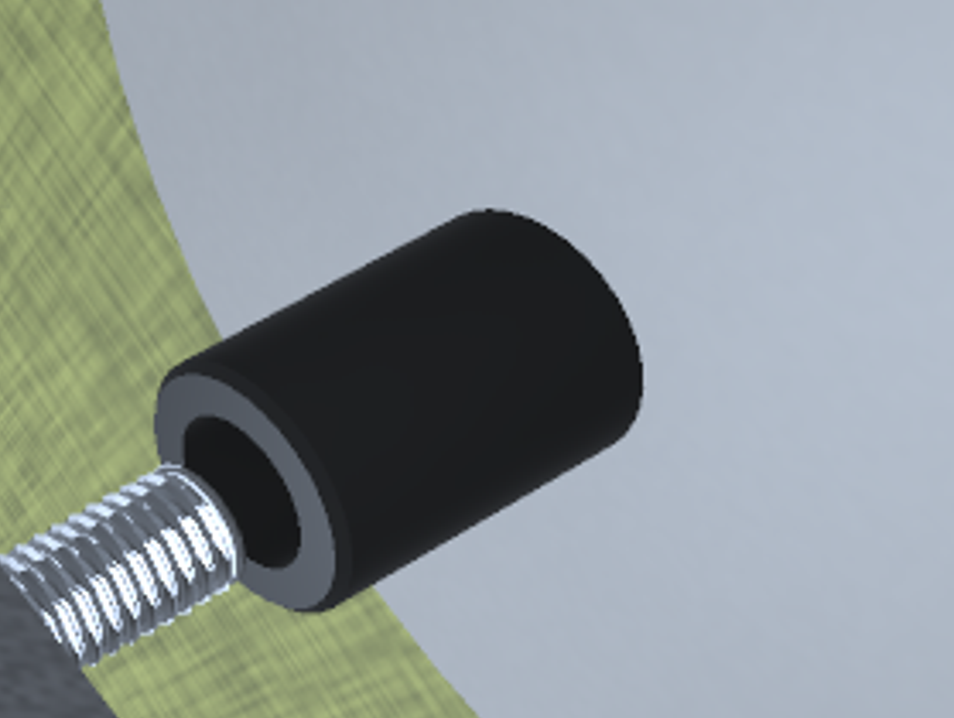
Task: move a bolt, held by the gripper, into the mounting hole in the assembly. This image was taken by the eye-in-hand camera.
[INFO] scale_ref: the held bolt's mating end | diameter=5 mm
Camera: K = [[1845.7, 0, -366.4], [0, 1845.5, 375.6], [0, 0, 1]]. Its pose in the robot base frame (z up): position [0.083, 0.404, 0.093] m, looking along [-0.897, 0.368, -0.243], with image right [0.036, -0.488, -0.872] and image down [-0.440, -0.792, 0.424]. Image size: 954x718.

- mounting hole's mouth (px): (239, 492)
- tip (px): (201, 523)
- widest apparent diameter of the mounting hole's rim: 175 px
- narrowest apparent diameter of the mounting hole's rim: 83 px
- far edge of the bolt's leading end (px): (174, 537)
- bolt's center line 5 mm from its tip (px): (88, 586)
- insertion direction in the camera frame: [0.87, -0.42, 0.24]
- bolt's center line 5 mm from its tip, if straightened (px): (88, 586)
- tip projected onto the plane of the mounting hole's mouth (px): (245, 498)
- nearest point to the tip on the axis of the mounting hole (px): (195, 516)

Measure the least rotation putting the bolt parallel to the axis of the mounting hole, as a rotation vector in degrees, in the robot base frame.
[0, 0, 0]

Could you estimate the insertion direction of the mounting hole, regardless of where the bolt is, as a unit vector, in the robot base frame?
[0.00, 0.00, -1.00]

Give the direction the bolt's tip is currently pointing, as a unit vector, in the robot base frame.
[0.00, 0.00, -1.00]

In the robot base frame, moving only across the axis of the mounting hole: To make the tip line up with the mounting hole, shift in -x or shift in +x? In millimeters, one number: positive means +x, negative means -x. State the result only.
-0.1

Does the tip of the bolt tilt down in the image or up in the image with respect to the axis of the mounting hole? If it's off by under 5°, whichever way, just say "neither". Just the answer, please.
neither

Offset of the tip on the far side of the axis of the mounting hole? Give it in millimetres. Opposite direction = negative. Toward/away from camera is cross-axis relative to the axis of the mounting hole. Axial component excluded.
-0.1
